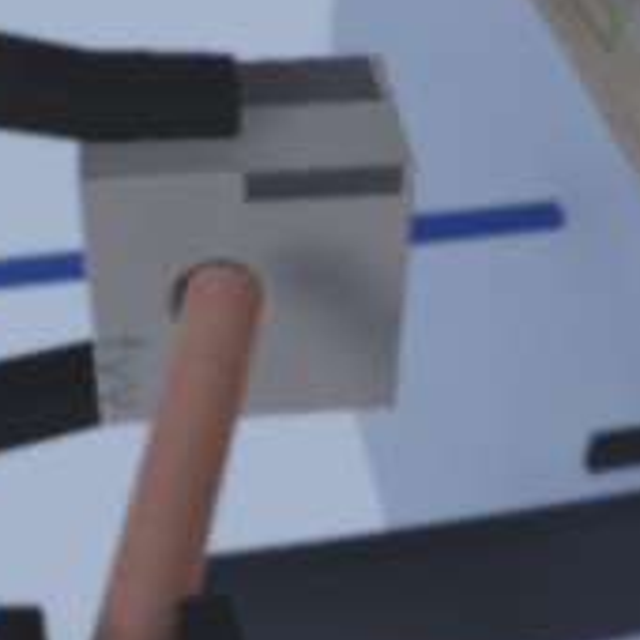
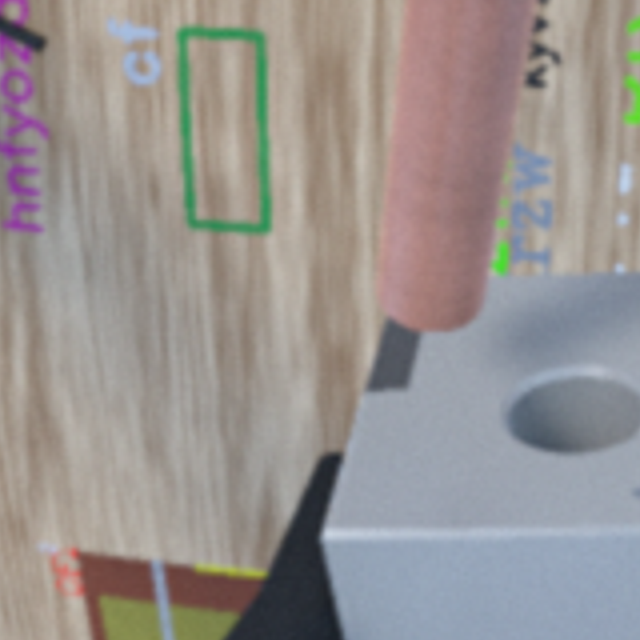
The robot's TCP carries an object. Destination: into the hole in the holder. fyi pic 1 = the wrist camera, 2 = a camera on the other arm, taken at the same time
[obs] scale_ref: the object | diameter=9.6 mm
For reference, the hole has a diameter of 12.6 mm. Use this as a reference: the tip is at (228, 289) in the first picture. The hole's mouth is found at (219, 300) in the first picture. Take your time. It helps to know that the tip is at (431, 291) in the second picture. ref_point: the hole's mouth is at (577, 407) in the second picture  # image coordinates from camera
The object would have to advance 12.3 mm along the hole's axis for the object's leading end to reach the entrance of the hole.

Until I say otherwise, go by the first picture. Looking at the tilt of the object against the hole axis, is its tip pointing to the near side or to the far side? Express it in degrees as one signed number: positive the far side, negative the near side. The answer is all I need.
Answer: -13
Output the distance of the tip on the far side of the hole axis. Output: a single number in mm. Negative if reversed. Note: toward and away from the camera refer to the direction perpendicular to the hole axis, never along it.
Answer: -11.9
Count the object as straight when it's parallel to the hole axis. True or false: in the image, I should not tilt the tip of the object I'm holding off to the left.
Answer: False
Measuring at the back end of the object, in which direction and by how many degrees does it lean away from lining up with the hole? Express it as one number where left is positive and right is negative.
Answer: +16°
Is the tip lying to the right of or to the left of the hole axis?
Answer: right
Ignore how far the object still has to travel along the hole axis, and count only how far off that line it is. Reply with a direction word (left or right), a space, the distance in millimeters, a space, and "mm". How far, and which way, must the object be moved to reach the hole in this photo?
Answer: left 1.3 mm
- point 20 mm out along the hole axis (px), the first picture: (229, 404)
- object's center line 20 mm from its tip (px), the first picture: (192, 427)
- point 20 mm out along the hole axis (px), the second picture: (561, 210)
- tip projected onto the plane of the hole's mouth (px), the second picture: (446, 408)
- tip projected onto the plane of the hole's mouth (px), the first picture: (221, 229)
